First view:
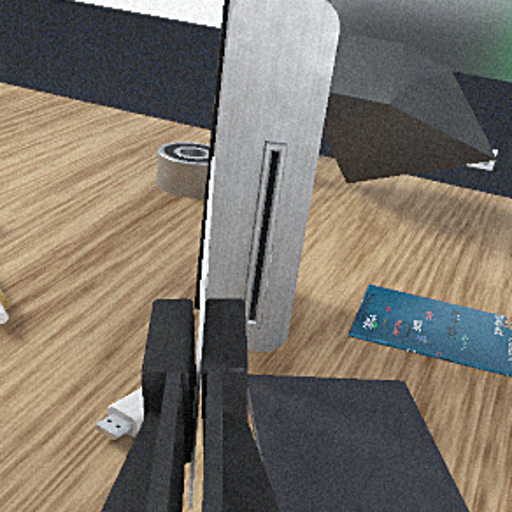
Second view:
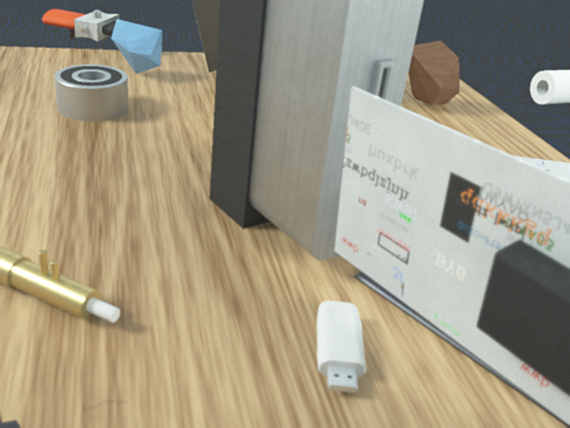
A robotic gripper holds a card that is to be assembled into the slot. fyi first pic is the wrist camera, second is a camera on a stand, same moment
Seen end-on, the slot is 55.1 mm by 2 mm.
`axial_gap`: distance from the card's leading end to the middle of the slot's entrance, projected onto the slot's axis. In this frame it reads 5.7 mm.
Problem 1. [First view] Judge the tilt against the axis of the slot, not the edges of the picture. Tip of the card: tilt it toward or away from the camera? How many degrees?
Toward, 3°

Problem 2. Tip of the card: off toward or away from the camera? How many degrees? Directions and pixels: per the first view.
Away, 3°

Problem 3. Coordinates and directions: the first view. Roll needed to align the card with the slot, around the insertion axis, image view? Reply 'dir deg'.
cw 2

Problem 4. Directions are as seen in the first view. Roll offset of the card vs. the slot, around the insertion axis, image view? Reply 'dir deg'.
ccw 2

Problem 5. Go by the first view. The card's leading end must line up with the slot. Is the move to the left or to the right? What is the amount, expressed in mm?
Right, 16.4 mm

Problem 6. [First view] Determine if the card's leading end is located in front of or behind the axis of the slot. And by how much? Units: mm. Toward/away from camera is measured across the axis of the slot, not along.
In front, 1.2 mm

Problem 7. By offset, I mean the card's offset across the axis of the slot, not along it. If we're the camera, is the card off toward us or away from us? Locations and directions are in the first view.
toward us

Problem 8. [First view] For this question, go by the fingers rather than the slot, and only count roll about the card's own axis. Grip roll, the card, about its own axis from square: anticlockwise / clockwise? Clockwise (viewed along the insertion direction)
Clockwise

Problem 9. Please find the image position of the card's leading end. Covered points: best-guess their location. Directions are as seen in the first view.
(208, 247)

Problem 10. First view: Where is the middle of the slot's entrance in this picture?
(263, 242)

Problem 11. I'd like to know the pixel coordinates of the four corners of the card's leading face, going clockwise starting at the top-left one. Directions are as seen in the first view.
(211, 161), (215, 161), (204, 325), (201, 325)

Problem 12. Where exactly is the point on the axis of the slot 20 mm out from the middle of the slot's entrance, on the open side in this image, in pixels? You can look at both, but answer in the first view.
(265, 270)

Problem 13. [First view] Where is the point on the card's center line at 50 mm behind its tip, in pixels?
(202, 323)

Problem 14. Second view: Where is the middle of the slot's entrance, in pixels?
(370, 153)

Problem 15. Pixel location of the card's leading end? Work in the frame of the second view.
(343, 174)

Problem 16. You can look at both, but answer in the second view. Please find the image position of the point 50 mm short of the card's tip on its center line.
(476, 253)

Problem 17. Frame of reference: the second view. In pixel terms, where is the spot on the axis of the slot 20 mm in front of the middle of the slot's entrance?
(416, 180)

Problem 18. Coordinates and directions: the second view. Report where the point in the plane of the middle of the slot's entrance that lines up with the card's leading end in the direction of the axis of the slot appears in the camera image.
(330, 166)

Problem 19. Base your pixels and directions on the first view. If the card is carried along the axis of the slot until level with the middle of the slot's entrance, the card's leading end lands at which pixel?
(208, 239)

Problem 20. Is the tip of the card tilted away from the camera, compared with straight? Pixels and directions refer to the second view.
Yes
